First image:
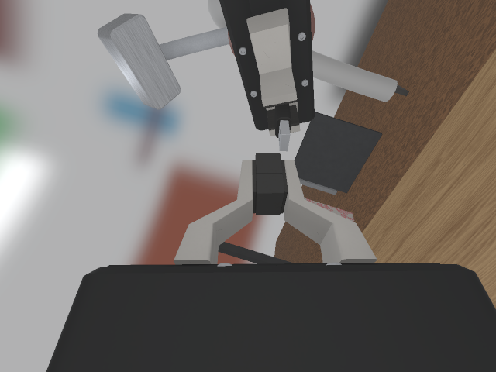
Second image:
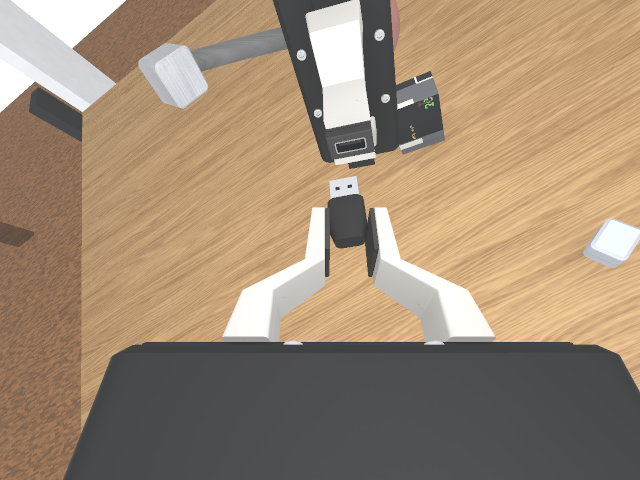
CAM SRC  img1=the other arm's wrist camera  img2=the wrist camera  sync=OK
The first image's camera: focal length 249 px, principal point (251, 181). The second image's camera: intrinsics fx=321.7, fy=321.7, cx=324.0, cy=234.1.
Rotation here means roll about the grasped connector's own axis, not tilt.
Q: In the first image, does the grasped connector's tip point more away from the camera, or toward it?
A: Toward
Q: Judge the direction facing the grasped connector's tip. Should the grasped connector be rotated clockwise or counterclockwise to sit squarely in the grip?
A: Counterclockwise
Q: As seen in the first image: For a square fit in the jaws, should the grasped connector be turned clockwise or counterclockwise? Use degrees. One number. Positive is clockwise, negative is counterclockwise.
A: -13
